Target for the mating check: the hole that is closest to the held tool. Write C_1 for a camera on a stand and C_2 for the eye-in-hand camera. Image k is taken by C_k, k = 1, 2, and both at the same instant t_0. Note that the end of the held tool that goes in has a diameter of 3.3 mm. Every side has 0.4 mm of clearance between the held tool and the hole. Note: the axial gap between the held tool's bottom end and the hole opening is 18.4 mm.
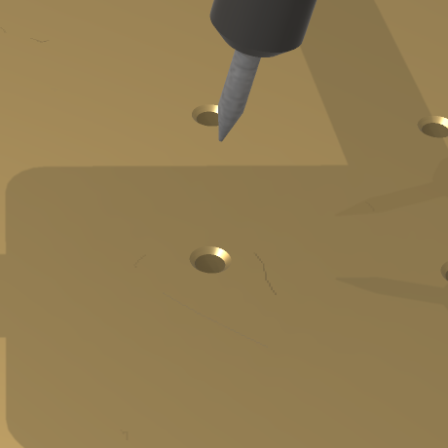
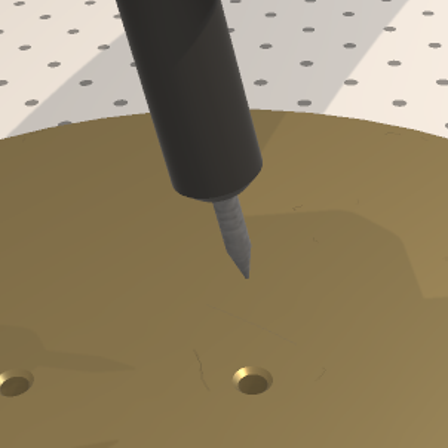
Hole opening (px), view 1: [210, 259]
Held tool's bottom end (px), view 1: [220, 140]
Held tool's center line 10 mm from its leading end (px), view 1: [241, 74]
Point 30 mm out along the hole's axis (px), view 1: [228, 70]
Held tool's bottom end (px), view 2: [247, 277]
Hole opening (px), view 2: [252, 380]
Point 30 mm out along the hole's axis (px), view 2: [243, 195]
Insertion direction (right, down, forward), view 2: [0.06, 0.92, 0.38]
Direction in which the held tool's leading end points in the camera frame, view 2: [0.24, 0.89, 0.40]
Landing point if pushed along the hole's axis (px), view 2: [252, 388]
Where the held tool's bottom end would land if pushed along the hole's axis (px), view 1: [210, 251]
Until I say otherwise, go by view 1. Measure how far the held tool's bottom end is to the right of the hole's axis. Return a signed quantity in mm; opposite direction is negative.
0
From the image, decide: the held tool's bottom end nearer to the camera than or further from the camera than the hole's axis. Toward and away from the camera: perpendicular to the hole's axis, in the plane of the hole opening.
Further
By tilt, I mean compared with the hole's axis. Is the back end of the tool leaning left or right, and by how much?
Right, 10°
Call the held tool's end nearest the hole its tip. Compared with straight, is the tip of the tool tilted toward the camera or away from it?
The tip is tilted 3° toward the camera.
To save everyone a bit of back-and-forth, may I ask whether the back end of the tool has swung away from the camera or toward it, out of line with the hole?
Away
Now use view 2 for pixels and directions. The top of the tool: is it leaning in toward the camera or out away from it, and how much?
In toward the camera, 2 degrees
